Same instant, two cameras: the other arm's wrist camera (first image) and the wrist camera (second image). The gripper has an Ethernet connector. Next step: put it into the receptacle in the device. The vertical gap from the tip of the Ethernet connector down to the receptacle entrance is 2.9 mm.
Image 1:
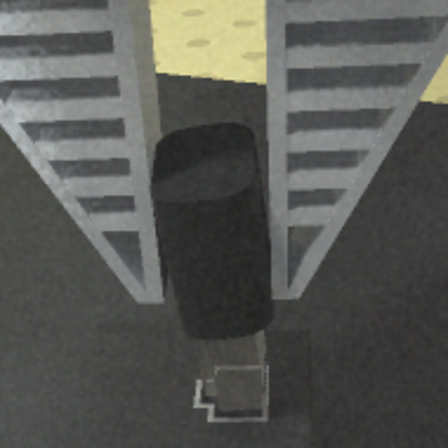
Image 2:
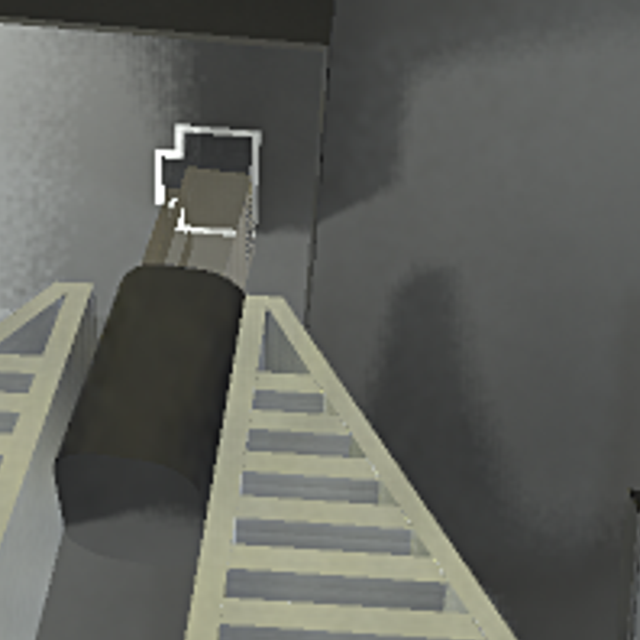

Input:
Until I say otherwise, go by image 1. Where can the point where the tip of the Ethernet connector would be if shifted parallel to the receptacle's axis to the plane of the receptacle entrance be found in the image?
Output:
(245, 398)

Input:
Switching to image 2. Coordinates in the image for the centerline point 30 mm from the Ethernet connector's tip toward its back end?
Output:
(147, 452)

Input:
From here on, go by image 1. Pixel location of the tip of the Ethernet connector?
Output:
(244, 382)

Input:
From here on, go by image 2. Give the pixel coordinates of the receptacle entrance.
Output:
(217, 182)

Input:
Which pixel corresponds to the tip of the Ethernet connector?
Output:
(222, 210)

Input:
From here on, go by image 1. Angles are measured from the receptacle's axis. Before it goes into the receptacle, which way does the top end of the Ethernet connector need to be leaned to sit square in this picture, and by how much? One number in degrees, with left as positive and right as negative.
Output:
-6°

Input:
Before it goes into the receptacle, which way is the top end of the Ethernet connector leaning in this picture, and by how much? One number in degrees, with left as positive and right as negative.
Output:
6°

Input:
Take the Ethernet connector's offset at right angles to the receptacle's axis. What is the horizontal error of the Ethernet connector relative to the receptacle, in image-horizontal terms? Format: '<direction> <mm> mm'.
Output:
right 0.8 mm

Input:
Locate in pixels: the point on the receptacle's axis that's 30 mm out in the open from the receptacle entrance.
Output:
(229, 202)

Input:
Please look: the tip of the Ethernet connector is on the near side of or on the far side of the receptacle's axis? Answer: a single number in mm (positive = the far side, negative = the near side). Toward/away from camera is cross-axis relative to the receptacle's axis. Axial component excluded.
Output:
-1.5

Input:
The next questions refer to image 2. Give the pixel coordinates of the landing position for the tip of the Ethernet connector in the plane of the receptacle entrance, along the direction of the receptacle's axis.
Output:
(225, 194)

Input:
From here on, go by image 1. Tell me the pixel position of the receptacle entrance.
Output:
(239, 392)

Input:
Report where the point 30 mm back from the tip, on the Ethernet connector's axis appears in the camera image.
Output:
(210, 204)

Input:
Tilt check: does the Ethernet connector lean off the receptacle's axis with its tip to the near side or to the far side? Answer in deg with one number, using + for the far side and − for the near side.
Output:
+8

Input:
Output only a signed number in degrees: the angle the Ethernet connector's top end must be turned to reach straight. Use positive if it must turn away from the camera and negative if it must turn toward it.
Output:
8

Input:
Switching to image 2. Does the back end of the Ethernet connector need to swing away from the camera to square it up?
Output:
No
